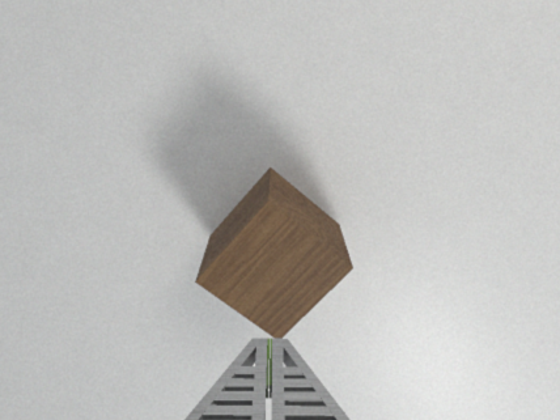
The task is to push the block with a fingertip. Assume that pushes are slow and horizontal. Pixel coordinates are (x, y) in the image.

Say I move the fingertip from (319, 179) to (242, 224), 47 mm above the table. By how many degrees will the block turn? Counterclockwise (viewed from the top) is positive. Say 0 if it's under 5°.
35
